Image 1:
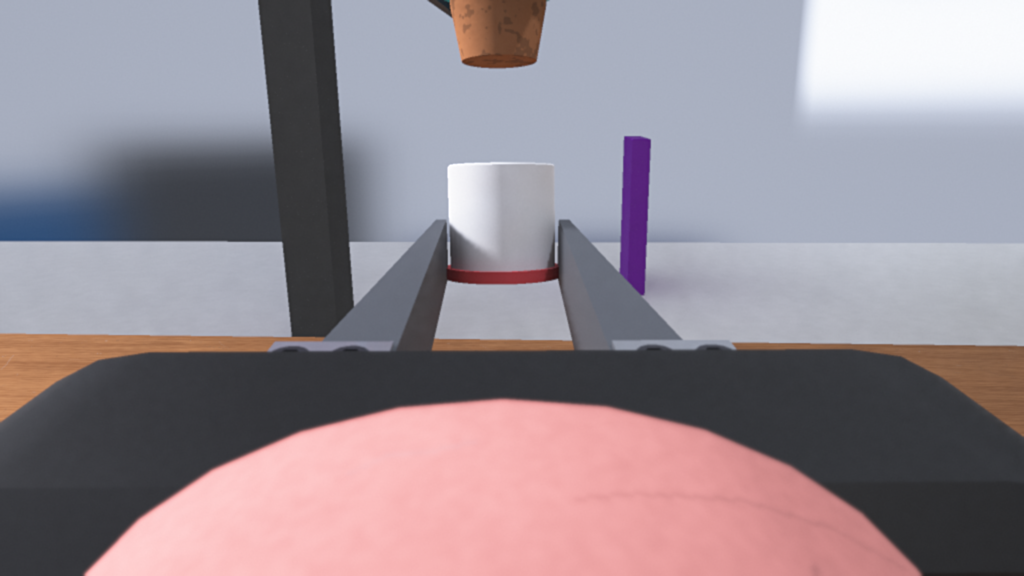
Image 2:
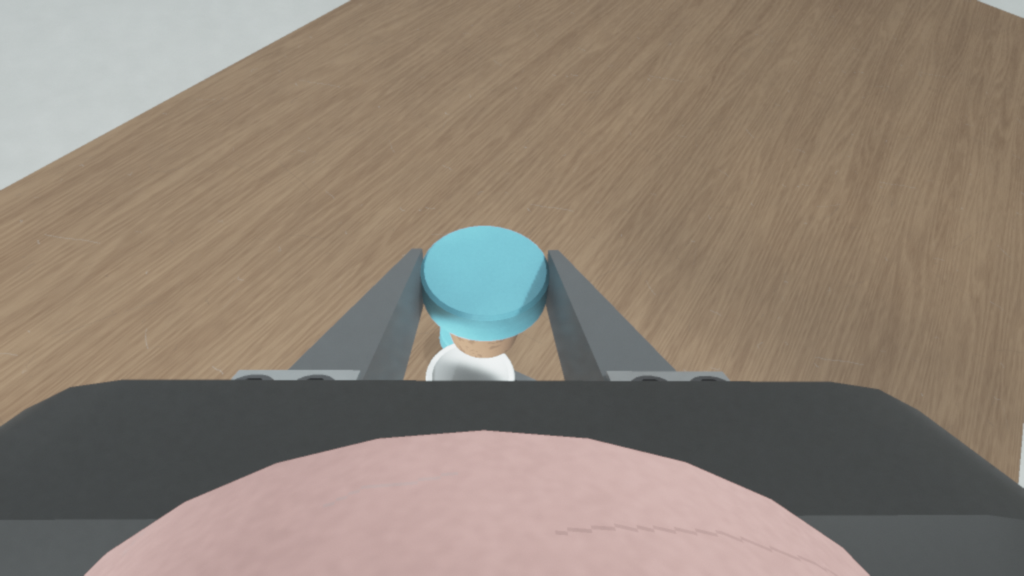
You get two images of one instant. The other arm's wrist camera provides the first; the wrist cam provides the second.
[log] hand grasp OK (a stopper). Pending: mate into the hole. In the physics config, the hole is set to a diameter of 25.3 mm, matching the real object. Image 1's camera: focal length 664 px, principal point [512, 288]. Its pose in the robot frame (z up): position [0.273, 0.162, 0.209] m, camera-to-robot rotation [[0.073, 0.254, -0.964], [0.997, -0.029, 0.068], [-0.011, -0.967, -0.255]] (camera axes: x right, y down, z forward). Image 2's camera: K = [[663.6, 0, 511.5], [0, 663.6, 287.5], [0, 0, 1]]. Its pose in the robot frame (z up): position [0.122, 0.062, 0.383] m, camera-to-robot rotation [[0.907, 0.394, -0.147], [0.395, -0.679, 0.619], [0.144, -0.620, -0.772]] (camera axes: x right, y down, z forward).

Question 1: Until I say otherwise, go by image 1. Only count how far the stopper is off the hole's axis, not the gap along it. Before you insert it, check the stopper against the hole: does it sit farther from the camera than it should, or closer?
Closer
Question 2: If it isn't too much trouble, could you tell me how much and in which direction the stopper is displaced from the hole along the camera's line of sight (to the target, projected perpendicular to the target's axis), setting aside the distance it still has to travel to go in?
5 mm toward the camera
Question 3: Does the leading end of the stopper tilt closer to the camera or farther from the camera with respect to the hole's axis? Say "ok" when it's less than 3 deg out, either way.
ok
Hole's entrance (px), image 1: [501, 165]
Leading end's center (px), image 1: [499, 61]
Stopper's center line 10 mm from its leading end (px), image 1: [498, 21]
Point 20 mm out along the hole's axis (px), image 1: [500, 89]
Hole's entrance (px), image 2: [470, 375]
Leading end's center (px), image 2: [483, 331]
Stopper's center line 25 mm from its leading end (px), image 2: [485, 274]
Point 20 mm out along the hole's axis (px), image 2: [469, 338]
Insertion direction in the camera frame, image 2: [-0.04, 0.67, 0.74]
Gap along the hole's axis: 26 mm
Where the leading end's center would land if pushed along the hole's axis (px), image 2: [483, 381]
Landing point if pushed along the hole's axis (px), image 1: [500, 164]
